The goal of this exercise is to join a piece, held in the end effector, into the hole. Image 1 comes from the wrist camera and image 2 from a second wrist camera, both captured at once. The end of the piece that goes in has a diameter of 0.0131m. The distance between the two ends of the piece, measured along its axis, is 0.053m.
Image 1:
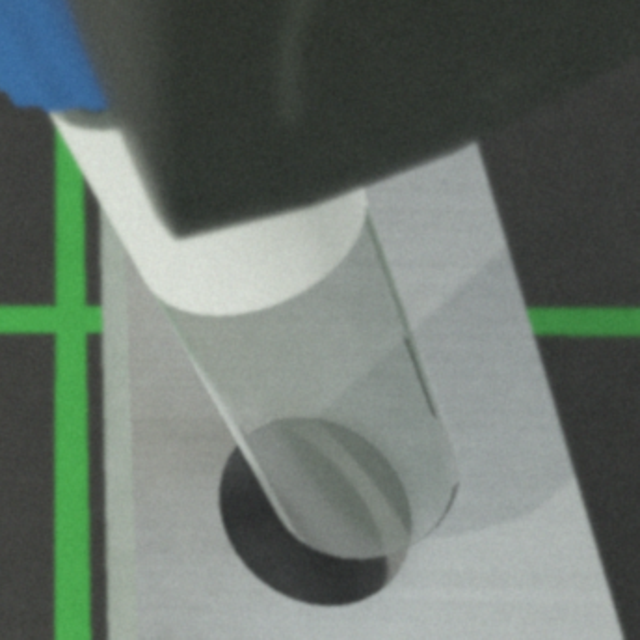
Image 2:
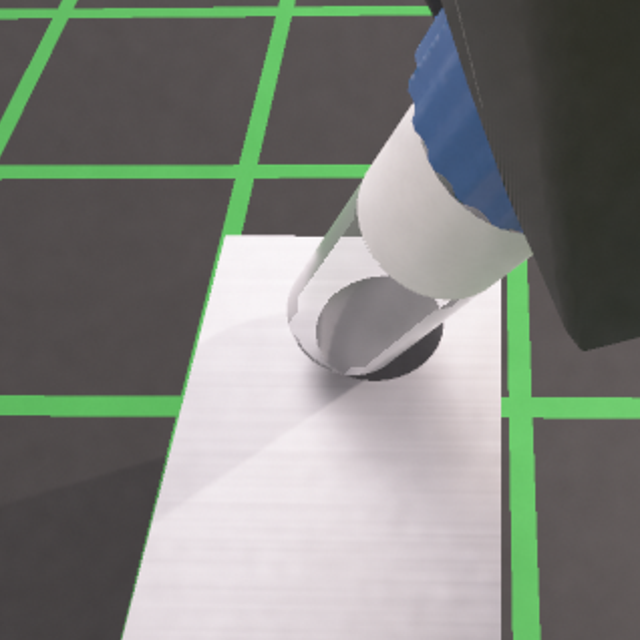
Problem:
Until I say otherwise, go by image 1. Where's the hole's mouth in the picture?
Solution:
[314, 506]
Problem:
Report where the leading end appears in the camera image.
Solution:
[364, 479]
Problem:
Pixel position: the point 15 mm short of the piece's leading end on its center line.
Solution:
[303, 346]
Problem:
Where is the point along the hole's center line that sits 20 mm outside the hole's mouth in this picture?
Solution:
[387, 391]
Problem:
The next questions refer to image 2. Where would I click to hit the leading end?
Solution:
[346, 316]
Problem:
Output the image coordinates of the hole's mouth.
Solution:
[379, 326]
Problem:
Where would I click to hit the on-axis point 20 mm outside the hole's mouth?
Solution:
[355, 198]
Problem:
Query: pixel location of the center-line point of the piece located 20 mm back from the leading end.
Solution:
[412, 247]
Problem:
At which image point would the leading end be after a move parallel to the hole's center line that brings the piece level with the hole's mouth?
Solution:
[350, 333]
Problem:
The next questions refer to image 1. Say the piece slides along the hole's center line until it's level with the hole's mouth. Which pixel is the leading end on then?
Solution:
[354, 494]
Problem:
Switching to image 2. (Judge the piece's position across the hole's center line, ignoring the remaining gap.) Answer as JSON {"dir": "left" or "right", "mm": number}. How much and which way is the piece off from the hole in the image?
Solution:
{"dir": "left", "mm": 3.2}
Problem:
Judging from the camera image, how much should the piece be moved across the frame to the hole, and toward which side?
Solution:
3.2 mm toward the right
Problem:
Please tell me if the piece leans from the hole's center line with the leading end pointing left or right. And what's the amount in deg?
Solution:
Left, 20°
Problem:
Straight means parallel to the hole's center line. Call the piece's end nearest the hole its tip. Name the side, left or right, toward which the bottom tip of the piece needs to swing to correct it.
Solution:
right
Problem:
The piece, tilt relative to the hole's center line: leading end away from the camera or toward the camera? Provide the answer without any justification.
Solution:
Away
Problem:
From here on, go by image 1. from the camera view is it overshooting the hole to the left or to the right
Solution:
to the right
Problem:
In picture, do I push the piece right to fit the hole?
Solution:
No
